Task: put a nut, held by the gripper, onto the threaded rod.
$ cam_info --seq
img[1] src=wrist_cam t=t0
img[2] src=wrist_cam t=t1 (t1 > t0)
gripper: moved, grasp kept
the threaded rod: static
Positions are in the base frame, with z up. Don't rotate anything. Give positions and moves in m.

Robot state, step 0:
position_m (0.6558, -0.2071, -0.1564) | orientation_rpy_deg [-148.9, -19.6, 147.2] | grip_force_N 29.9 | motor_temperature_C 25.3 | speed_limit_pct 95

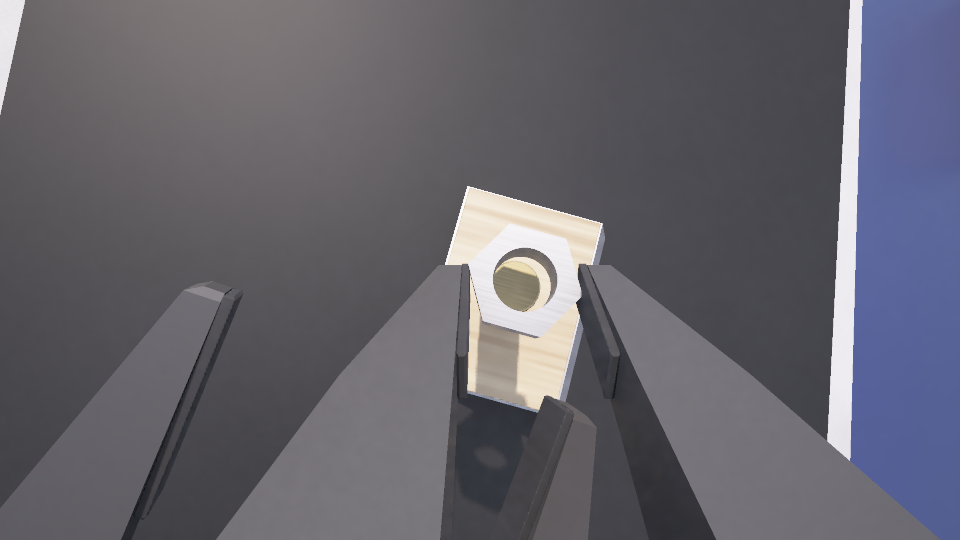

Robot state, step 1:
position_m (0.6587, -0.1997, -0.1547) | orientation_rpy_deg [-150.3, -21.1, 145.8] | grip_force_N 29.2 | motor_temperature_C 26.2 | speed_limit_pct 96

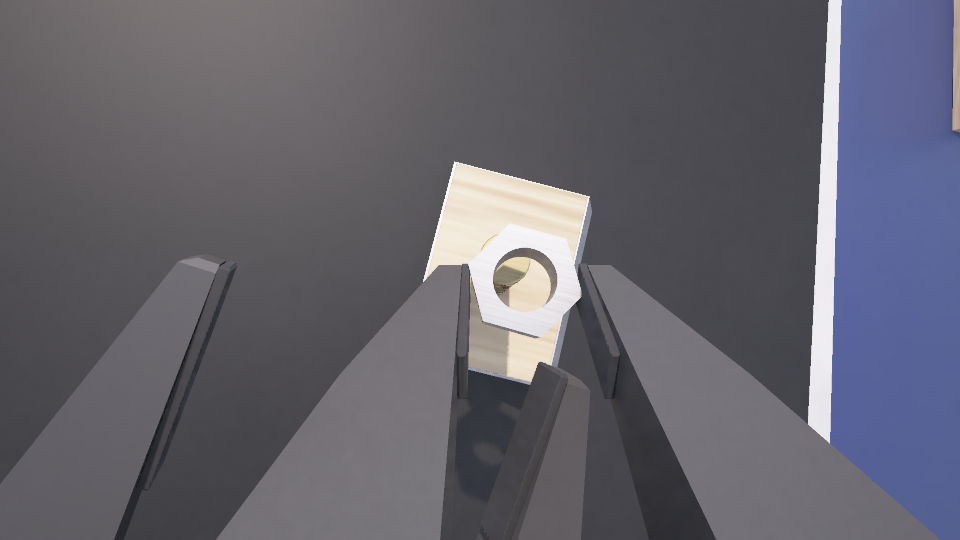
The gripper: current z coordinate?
-0.1547
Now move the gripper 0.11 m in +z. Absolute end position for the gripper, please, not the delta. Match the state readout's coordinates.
(0.6587, -0.1997, -0.0447)
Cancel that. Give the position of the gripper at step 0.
(0.6558, -0.2071, -0.1564)
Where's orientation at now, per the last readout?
[-150.3, -21.1, 145.8]
